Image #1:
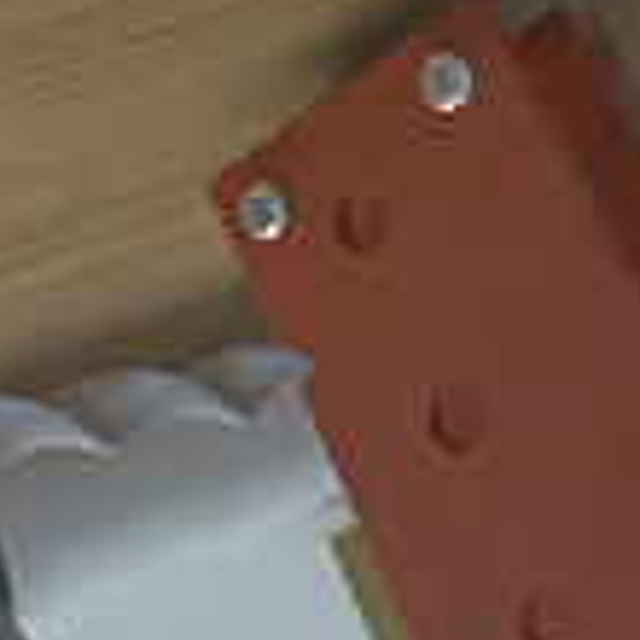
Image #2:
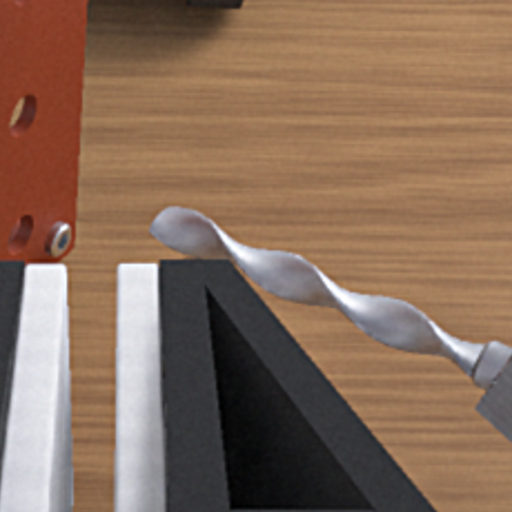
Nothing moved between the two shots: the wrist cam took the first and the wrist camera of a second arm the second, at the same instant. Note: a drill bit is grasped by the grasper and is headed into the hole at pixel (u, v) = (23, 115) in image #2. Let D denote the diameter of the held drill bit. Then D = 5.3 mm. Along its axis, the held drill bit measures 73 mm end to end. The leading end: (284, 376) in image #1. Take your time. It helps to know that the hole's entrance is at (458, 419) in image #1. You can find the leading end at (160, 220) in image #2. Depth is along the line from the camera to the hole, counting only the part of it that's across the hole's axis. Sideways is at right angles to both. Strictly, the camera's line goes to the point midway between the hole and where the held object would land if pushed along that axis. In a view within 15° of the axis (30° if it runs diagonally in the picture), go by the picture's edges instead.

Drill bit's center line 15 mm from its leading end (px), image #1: (152, 405)
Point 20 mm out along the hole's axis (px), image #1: (326, 463)
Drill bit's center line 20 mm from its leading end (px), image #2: (312, 287)
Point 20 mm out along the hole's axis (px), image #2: (165, 176)
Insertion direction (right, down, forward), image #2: [-0.81, -0.37, 0.46]
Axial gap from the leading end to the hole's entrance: 20 mm
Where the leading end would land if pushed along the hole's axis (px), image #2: (25, 160)
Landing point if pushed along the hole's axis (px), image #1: (416, 345)
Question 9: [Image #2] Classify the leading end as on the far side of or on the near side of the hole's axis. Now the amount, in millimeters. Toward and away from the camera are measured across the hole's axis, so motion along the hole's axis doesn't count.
5 mm to the far side
